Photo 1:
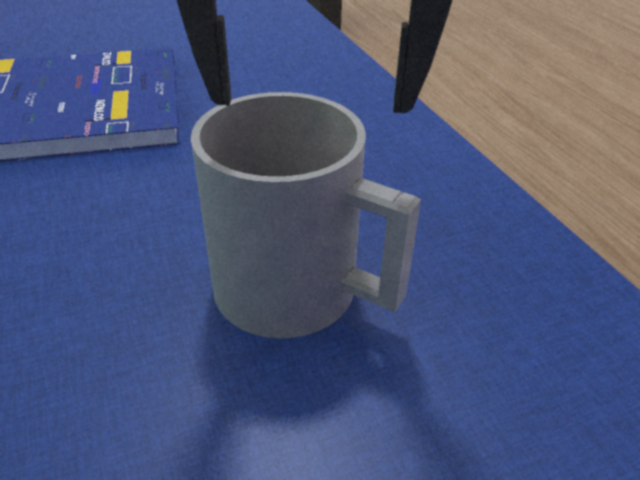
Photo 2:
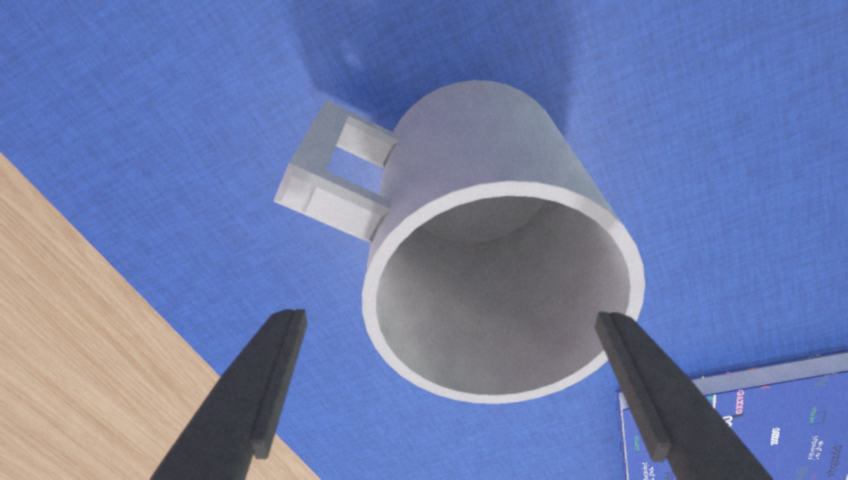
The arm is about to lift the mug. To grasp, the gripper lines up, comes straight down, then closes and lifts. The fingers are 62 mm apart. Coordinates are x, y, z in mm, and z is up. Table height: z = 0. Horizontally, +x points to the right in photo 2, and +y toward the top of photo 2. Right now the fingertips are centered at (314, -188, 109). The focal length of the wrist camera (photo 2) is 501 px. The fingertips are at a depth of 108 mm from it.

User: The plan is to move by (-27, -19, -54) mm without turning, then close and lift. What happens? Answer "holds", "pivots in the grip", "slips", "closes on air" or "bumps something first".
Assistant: holds

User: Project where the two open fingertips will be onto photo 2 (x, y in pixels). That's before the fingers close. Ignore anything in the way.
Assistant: (263, 252) and (454, 254)

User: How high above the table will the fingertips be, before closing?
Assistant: 55 mm
